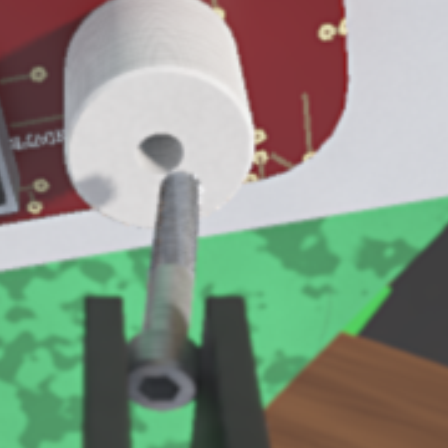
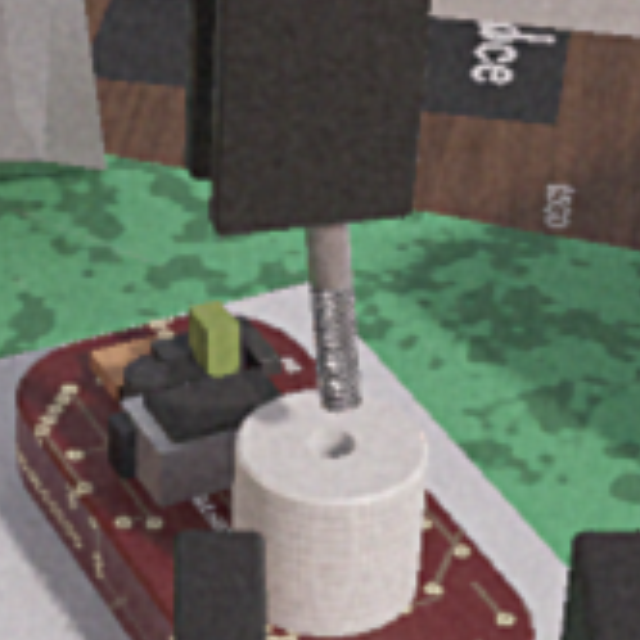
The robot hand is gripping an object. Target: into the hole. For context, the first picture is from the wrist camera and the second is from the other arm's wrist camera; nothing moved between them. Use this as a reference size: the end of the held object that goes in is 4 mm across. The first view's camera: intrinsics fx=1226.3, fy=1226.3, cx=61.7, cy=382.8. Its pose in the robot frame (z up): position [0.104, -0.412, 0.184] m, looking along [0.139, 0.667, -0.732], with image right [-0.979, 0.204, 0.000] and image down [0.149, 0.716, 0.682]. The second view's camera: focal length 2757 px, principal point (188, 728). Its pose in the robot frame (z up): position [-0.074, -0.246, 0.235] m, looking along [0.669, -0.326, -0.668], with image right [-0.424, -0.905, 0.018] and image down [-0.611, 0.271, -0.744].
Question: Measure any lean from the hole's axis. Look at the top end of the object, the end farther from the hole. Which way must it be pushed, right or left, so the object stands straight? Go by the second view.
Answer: Right
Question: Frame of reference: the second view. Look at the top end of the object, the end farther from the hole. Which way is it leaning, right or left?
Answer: Left
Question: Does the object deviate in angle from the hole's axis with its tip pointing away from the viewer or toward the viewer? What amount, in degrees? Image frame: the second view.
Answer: 6 degrees toward
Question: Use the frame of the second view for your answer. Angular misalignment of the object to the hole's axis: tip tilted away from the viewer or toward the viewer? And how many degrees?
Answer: 6 degrees toward
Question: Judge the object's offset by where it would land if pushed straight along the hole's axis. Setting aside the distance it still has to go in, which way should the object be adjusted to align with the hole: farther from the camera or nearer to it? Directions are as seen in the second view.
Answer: Farther
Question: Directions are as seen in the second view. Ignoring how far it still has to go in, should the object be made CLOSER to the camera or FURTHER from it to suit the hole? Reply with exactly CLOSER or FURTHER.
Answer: FURTHER
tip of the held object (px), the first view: (181, 186)
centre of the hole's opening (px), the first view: (159, 153)
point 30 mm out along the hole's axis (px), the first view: (182, 367)
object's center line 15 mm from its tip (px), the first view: (168, 301)
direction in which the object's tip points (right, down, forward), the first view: [0.13, -0.74, 0.66]
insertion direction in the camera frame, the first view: [0.00, -0.68, 0.73]
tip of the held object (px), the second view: (340, 403)
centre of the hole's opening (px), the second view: (332, 443)
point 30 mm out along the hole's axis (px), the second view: (350, 157)
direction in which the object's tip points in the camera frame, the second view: [0.10, 0.81, 0.58]
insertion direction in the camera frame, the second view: [-0.02, 0.74, 0.67]
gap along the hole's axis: 5.6 mm
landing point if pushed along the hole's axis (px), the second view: (337, 453)
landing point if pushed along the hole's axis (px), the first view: (176, 153)
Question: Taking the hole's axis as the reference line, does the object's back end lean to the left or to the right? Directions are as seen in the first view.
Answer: left
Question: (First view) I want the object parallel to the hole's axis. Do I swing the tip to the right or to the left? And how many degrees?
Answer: 8 degrees left
